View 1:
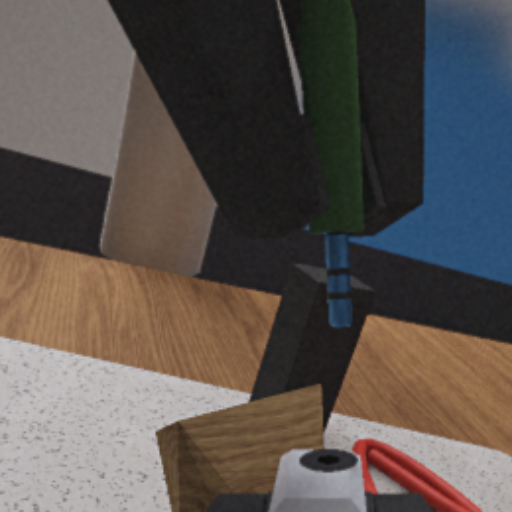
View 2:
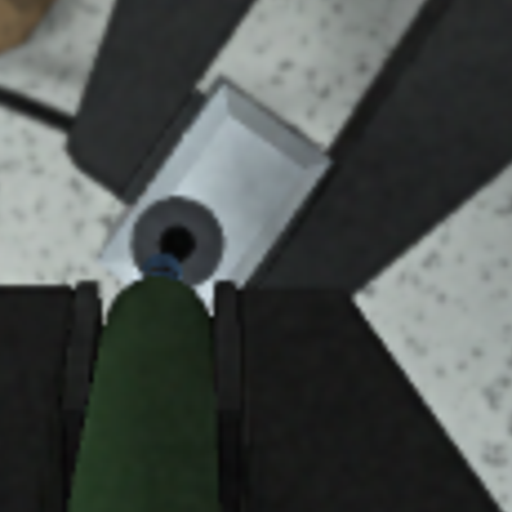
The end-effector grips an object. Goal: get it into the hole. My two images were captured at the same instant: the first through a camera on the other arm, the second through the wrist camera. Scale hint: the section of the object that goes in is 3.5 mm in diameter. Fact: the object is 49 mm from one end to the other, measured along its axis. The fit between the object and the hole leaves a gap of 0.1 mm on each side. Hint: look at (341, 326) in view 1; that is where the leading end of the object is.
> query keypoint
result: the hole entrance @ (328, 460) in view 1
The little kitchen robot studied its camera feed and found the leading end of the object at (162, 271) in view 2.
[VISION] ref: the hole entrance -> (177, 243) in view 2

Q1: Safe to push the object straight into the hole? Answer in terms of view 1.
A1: Not yet. Tilt the object's back end 3 deg to the right and 4 deg toward the viewer, pivoting on its tip. Shift the object 2.0 mm to the left and 0.8 mm away from the viewer. Then slide it straight in.
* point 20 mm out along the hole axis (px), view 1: (328, 337)
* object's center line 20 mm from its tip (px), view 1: (334, 189)
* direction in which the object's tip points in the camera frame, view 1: [0.05, 0.99, 0.15]
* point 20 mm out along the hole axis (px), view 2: (175, 288)
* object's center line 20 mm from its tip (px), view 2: (155, 359)
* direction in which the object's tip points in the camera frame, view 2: [-0.01, -0.07, 1.00]
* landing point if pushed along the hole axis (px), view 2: (166, 225)
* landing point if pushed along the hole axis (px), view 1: (340, 462)
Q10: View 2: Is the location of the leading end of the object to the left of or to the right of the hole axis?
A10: left
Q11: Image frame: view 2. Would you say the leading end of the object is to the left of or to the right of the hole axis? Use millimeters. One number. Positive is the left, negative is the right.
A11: 1.1
